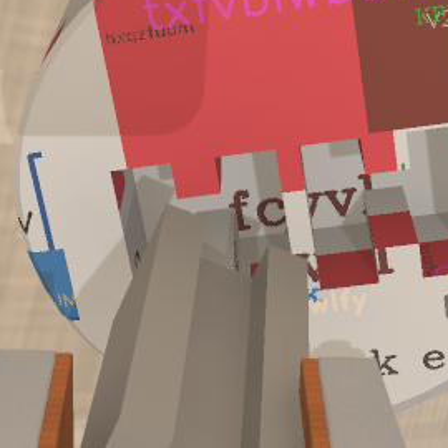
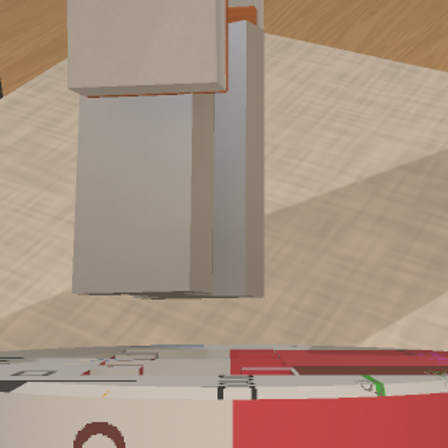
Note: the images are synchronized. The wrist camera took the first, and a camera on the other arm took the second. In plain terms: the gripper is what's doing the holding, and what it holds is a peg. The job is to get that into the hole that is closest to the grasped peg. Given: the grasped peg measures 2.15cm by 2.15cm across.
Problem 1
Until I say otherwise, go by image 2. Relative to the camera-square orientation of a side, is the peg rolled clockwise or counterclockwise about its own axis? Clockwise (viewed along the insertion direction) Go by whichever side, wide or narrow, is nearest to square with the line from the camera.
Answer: Clockwise

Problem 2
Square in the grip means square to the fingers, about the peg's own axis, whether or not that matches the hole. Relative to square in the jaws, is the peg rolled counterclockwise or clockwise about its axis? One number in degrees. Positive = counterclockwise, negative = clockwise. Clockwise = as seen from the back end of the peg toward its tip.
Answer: -21

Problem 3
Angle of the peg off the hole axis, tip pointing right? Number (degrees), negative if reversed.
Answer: -1

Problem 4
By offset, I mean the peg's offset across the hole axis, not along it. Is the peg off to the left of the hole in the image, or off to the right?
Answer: It's off to the left.

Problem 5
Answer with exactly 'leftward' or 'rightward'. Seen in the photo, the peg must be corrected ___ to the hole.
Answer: rightward

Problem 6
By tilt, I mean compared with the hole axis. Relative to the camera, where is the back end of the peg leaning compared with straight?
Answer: Away from the camera

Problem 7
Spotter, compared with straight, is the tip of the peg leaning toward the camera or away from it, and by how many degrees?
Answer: Toward the camera, 3°

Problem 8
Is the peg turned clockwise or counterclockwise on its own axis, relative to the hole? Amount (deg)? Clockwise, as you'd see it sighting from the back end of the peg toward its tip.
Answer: Clockwise, 32°
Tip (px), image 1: (208, 291)
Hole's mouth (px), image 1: (205, 233)
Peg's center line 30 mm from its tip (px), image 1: (189, 434)
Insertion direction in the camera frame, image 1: [0.03, -0.33, 0.94]
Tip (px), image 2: (170, 295)
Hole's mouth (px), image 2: (197, 353)
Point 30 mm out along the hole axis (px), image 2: (198, 160)
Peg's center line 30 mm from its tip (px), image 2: (173, 108)
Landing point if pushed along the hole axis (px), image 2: (169, 353)
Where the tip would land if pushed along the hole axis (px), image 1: (209, 257)
